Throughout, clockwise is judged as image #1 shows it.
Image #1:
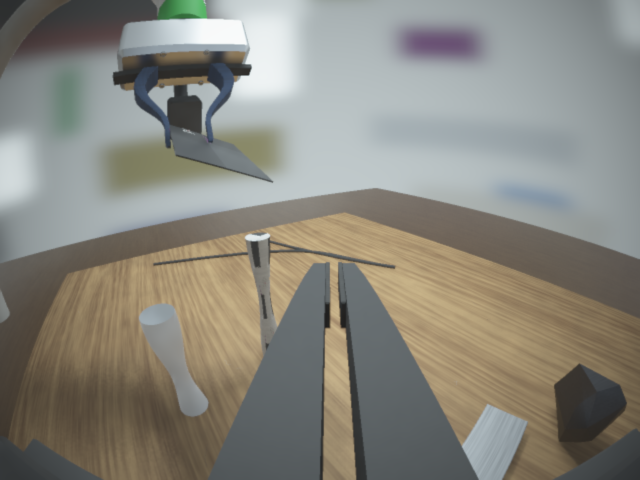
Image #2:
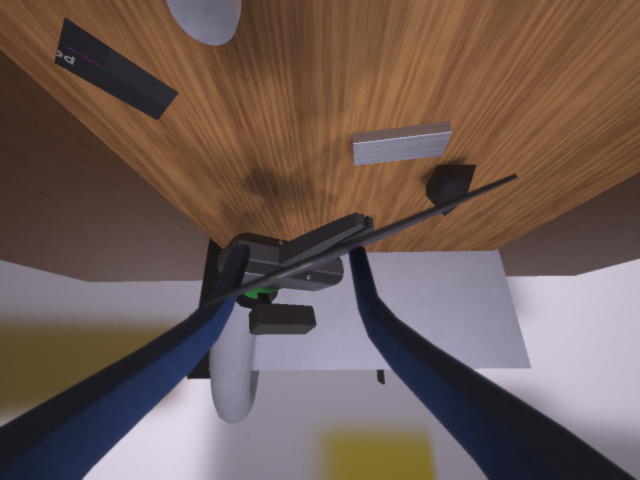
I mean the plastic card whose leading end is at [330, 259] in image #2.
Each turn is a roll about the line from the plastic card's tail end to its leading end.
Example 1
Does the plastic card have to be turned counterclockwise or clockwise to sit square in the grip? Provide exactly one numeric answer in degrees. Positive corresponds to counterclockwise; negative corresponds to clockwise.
22
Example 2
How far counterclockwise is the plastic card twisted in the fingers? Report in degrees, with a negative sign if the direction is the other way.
-22
